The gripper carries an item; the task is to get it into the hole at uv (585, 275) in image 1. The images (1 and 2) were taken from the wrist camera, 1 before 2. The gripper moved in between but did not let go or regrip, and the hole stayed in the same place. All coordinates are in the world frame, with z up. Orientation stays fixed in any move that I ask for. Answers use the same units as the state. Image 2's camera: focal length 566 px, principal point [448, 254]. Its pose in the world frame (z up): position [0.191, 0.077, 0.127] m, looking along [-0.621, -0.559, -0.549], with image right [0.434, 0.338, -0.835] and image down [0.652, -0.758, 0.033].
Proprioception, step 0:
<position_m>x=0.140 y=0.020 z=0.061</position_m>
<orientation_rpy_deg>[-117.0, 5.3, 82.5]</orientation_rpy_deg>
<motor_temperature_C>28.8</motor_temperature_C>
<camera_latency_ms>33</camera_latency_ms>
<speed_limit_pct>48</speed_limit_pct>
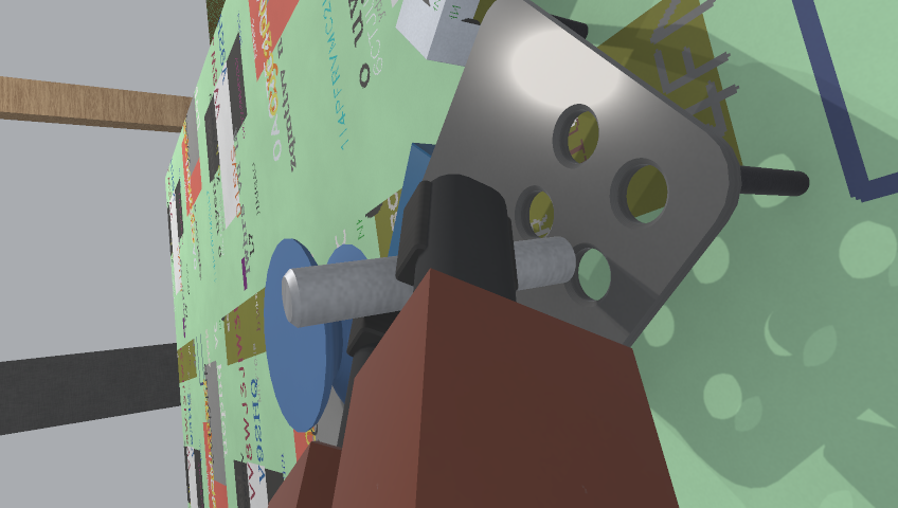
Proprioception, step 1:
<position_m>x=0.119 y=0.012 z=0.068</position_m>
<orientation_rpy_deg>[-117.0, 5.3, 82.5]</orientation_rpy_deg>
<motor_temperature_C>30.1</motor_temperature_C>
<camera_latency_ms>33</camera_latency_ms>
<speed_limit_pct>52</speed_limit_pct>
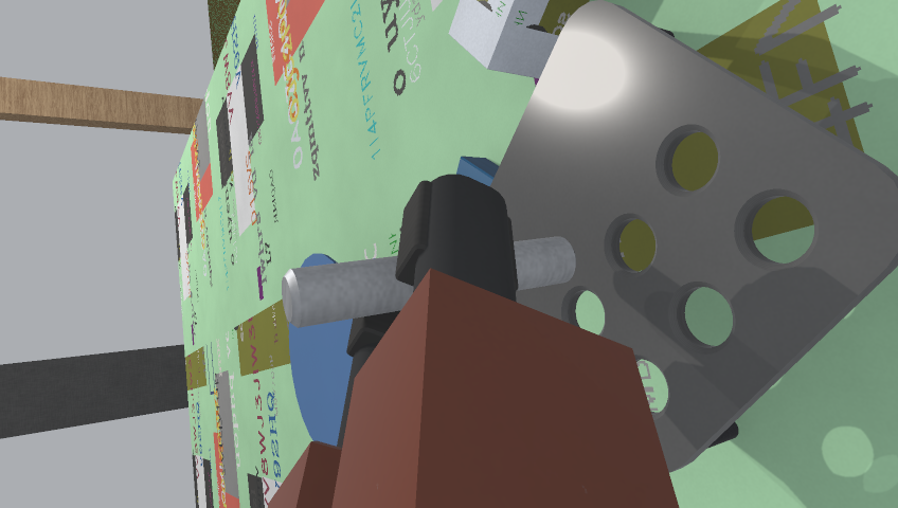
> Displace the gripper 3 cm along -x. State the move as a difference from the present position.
x=-0.030 y=0.000 z=0.000
